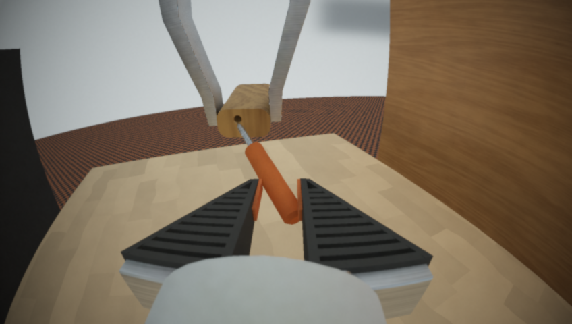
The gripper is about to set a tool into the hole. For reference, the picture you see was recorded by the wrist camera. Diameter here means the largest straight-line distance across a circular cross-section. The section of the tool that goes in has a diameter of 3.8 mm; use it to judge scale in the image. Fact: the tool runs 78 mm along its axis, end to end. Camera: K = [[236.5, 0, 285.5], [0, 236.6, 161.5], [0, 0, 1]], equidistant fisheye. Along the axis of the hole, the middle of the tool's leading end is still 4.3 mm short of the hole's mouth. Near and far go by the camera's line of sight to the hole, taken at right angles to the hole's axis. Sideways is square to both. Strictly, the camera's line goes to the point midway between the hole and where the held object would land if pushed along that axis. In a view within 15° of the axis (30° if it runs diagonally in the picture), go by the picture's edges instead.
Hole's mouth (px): (237, 119)
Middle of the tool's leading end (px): (237, 122)
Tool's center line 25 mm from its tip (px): (251, 146)
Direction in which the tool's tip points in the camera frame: [-0.47, -0.67, 0.58]
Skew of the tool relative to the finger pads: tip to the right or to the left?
Left
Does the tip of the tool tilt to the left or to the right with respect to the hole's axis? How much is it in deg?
31 degrees left
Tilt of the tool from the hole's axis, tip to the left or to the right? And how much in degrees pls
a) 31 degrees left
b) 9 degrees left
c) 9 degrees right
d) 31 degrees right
a
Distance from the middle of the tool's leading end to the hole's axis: 0.6 mm
